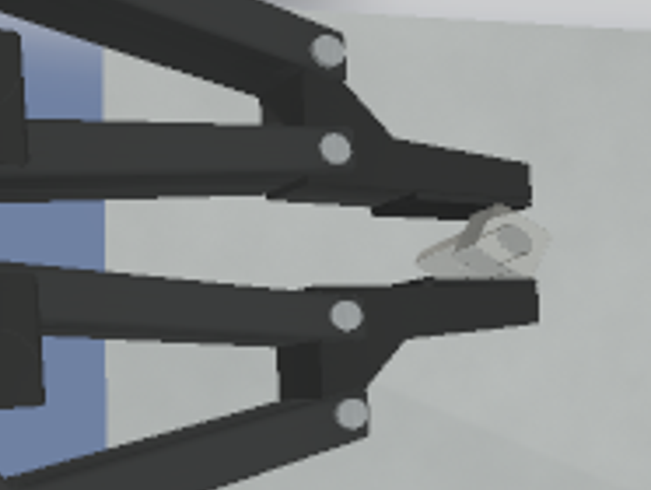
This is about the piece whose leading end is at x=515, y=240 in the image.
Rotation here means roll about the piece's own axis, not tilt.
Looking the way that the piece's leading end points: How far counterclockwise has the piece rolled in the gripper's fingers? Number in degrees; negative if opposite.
30
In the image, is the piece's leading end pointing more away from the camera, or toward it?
Toward
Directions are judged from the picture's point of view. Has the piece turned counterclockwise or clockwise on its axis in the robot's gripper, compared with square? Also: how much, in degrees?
Clockwise, 30°
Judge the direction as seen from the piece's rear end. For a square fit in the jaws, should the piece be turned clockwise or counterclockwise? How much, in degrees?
Clockwise, 30°
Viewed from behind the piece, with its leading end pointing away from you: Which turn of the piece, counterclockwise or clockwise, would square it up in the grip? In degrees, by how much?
Clockwise, 30°
